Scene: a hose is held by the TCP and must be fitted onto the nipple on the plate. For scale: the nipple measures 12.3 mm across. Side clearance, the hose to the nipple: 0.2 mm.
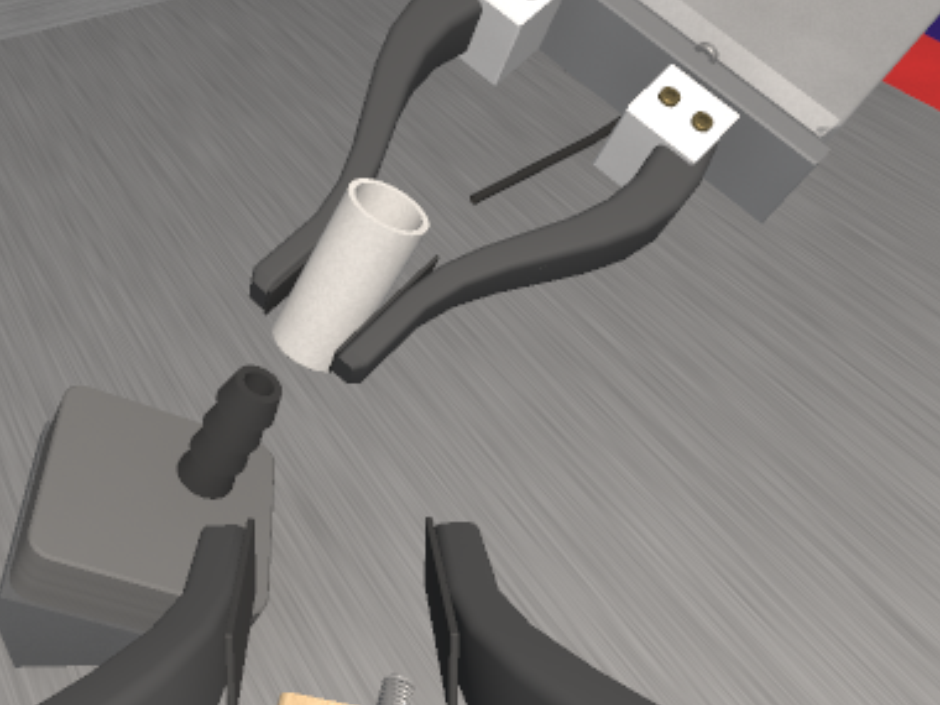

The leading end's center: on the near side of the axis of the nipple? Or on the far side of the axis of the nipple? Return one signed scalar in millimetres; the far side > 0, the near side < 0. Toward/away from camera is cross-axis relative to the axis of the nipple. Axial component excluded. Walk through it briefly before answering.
Leading end at (309, 343), nipple at (259, 383)
Gap along the axis ≈ 12.5 mm
Pushed straight on, it lands at (281, 389)
Its miss has a component of 7.1 px to the far side
Scale that way ≈ 3.34 px/mm
Offset = 7.1 / 3.34 = 2.1 mm
=> 2.1
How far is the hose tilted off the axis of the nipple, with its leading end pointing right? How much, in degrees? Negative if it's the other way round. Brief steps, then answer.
Leading end at (309, 343)
30 mm back along its center line: (383, 215)
If it were straight, that would be at (385, 220)
The difference has a component of 3.7 px left
At about 5.99 px/mm, that's 3.7 / 5.99 = 0.6 mm
Its rear end leans asin(0.6 / 30) = 1° that way, so its leading end points right
=> 1
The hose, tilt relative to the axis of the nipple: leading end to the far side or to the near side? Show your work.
Leading end at (309, 343)
30 mm back along its center line: (383, 215)
If it were straight, that would be at (385, 220)
The difference has a component of 3.7 px to the far side
At about 2.92 px/mm, that's 3.7 / 2.92 = 1.3 mm
Its rear end leans asin(1.3 / 30) = 2° that way, so its leading end points to the near side
=> near side
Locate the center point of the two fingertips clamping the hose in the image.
(299, 332)
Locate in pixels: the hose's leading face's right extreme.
(345, 364)
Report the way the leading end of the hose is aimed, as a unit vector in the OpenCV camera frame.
[-0.42, 0.70, 0.58]
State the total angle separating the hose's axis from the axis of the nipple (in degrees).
3
